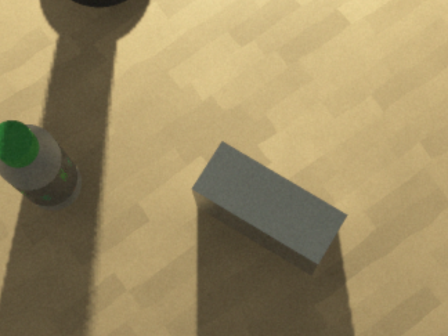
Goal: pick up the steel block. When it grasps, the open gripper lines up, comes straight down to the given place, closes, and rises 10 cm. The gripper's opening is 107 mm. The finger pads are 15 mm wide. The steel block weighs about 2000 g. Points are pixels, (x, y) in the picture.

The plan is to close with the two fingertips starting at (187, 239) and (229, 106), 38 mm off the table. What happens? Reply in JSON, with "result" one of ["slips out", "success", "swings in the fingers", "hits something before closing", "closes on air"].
{"result": "slips out"}
